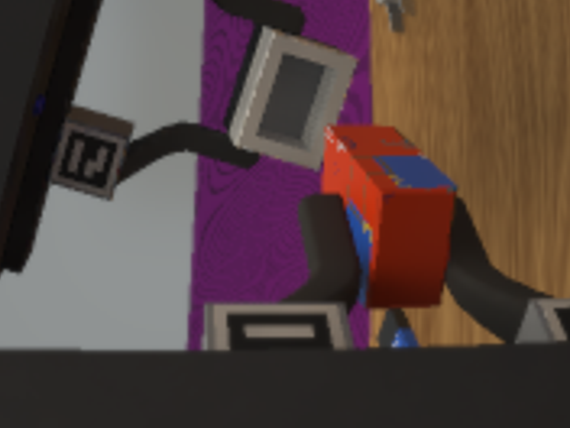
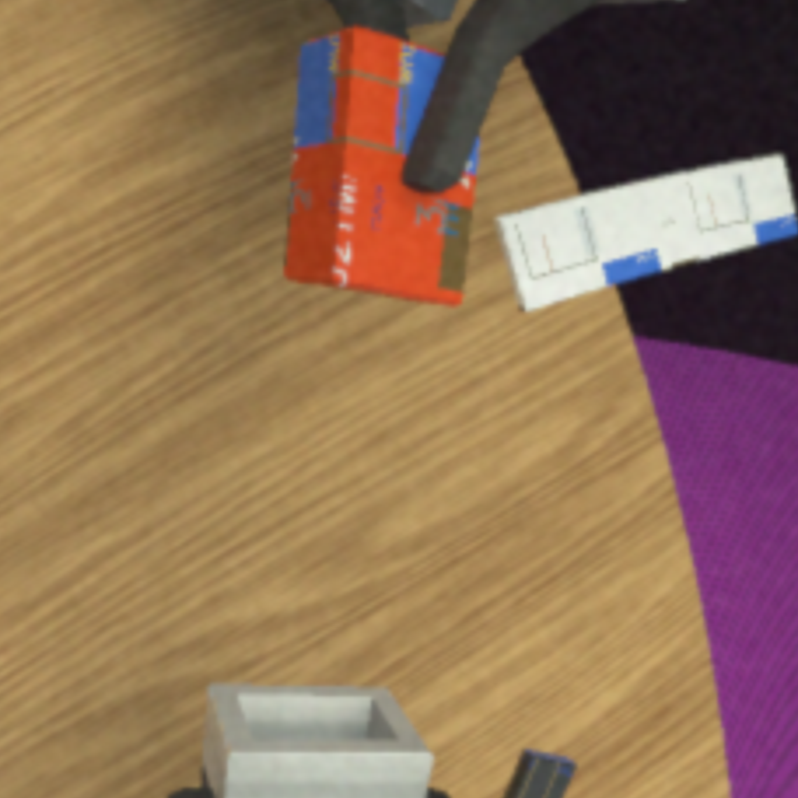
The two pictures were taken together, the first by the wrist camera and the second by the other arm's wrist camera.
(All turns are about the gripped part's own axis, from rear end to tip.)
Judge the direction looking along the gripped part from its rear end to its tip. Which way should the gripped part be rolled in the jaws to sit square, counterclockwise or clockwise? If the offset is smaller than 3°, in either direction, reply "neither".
neither

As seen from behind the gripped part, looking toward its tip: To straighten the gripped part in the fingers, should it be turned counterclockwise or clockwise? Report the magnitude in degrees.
0°

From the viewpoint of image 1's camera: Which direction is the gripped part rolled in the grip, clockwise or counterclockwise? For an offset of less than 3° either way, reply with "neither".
neither

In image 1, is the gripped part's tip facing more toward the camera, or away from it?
away
